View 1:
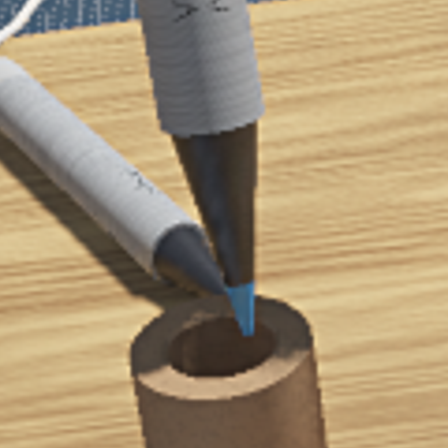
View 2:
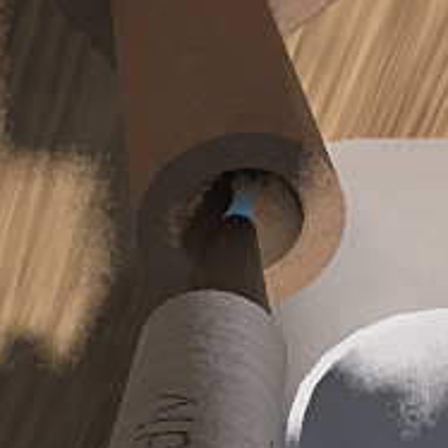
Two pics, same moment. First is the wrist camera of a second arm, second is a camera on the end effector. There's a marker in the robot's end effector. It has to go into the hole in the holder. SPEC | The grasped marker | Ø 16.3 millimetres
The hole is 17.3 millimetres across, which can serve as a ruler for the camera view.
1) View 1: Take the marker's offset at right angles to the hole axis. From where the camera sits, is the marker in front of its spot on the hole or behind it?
behind
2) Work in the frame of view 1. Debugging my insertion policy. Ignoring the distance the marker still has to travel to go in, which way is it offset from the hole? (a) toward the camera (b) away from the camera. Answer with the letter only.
b
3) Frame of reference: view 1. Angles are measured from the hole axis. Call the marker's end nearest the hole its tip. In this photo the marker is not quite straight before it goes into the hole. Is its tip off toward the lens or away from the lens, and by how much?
Toward the lens, 13°
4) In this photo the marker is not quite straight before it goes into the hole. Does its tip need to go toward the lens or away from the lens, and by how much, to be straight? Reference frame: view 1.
Away from the lens, 13°
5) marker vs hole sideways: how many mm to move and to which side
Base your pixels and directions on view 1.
4.6 mm, left
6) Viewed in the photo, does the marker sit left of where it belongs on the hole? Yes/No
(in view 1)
No
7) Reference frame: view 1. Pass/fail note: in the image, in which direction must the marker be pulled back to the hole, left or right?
Left
